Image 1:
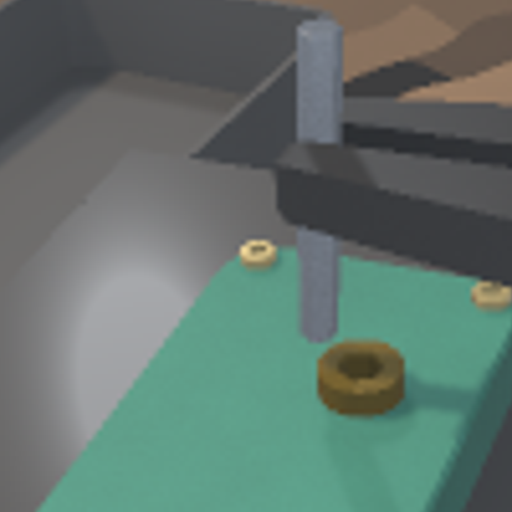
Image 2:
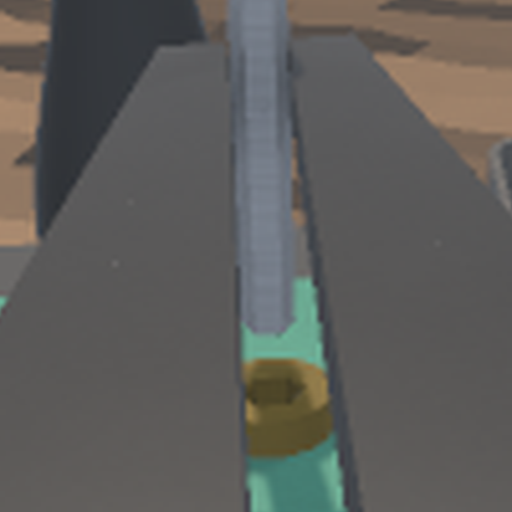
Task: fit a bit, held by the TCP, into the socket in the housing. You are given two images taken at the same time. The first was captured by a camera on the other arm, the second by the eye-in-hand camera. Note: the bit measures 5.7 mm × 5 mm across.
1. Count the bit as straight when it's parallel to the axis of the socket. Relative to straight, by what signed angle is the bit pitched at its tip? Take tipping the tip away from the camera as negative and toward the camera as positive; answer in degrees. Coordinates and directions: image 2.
-2°

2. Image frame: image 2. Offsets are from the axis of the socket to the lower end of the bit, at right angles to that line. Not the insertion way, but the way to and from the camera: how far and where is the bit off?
6.4 mm too far from the camera
